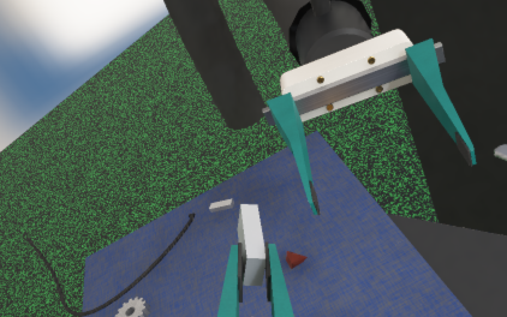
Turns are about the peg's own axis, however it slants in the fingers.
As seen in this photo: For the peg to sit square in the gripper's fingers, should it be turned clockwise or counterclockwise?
Counterclockwise
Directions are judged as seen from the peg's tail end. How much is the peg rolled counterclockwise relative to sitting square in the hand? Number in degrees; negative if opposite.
-8
